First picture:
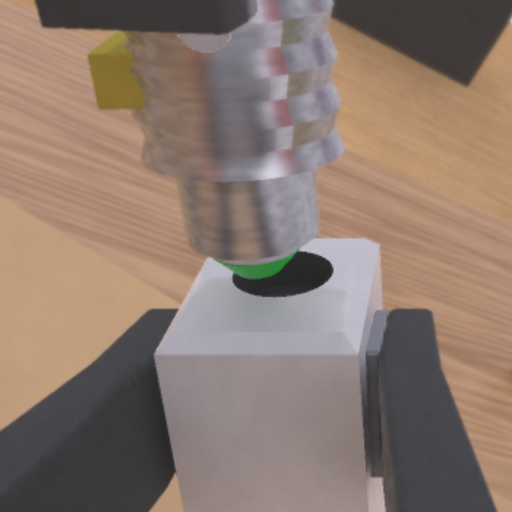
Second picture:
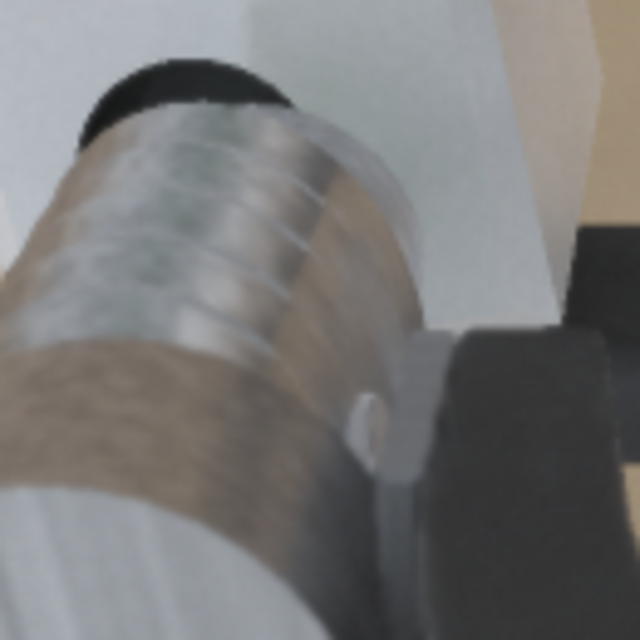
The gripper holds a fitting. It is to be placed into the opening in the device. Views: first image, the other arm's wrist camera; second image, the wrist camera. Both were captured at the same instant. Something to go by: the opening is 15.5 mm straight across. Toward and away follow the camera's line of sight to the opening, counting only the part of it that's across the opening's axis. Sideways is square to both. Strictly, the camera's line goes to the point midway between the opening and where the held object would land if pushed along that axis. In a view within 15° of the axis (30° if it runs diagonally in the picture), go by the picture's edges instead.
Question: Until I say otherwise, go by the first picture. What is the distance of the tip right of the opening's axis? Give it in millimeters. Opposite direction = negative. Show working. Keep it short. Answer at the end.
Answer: Tip at (258, 267), opening at (283, 272)
Gap along the axis ≈ 3.4 mm
Pushed straight in, it lands at (261, 288)
Its miss has a component of 23.5 px left
Scale that way ≈ 6.69 px/mm
Offset = 23.5 / 6.69 = 3.5 mm
Answer: -3.5
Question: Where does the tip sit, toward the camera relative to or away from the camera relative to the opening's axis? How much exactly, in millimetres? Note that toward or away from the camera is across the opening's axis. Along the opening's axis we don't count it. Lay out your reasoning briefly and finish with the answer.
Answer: The first picture: tip at (258, 267), opening at (283, 272)
The second picture: tip at (277, 219), opening at (200, 176)
Let g be the gap along the axis, d the offset away from the first picture's camera, and s the offset to the right in the first picture
s ≈ -3.5 mm
In the first picture it looks 1.1 mm out along the axis: 0.89 g + 0.46 d + 0.01 s = 1.1
In the second picture it looks 5.3 mm across the axis (right is positive): -0.61 d - 0.79 s = 5.3
Solving: g = 3.4 mm, d = -4.2 mm
Answer: 4.2 mm toward
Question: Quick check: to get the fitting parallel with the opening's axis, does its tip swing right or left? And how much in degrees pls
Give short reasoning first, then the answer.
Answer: Tip at (258, 267)
30 mm back along its center line: (232, 68)
If it were straight, that would be at (234, 68)
The difference has a component of 2.1 px left
At about 7.71 px/mm, that's 2.1 / 7.71 = 0.3 mm
Its rear end leans asin(0.3 / 30) = 1° that way, so its tip points right
Answer: 1° left
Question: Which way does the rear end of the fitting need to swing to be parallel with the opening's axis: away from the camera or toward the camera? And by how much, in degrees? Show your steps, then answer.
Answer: Tip at (258, 267)
30 mm back along its center line: (232, 68)
If it were straight, that would be at (234, 68)
The difference has a component of 0.4 px toward the camera
At about 1.98 px/mm, that's 0.4 / 1.98 = 0.2 mm
Its rear end leans asin(0.2 / 30) = 0° that way
Answer: 0°
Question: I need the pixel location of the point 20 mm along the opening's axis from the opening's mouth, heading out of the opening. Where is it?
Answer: (270, 150)
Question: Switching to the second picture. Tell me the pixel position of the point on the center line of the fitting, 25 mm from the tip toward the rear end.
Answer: (212, 386)
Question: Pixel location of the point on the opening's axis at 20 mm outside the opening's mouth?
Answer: (138, 298)
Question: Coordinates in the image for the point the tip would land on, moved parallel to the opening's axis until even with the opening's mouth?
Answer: (285, 200)
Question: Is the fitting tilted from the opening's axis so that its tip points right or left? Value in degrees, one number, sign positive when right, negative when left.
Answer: -1
